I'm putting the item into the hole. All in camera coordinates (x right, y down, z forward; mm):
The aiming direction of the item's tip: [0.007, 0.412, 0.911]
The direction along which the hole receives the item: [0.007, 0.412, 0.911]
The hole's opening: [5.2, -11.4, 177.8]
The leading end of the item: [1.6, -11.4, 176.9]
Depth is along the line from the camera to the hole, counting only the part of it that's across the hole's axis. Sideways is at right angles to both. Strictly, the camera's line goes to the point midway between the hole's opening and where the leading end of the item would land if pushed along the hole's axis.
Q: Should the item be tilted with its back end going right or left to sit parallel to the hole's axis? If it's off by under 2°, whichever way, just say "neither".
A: neither
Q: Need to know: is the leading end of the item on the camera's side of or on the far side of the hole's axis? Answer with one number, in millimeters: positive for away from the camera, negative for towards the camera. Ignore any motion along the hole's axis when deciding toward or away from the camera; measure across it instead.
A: -0.4
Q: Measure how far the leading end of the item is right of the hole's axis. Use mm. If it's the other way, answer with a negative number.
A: -3.6
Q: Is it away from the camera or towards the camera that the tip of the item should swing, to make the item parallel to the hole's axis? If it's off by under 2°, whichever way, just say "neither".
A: neither
